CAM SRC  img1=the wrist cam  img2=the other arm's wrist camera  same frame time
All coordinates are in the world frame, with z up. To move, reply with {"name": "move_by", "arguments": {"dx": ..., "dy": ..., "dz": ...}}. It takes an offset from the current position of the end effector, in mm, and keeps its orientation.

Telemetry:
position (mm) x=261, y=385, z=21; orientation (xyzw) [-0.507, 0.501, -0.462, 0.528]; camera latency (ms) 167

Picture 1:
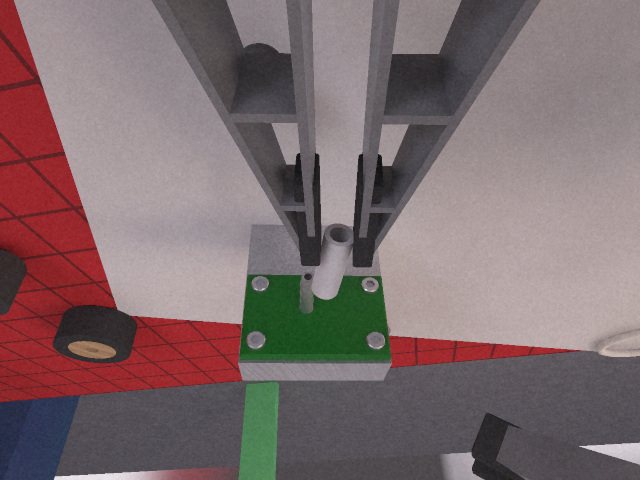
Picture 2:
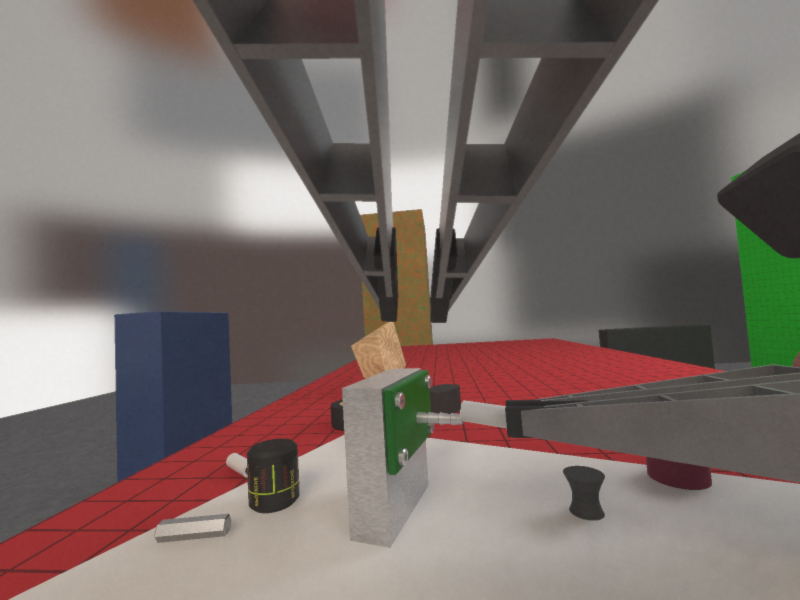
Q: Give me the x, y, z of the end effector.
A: x=261, y=385, z=21
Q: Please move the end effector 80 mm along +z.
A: {"name": "move_by", "arguments": {"dx": 0, "dy": 0, "dz": 80}}
